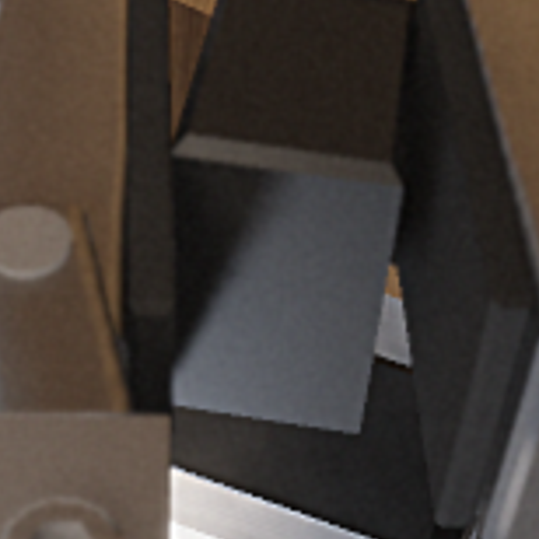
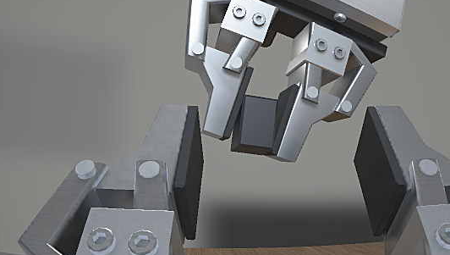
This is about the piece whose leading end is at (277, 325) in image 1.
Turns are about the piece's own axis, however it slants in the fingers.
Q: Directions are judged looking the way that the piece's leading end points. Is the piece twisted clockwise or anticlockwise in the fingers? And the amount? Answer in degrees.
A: clockwise, 11.7°
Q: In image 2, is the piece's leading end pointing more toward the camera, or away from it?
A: toward
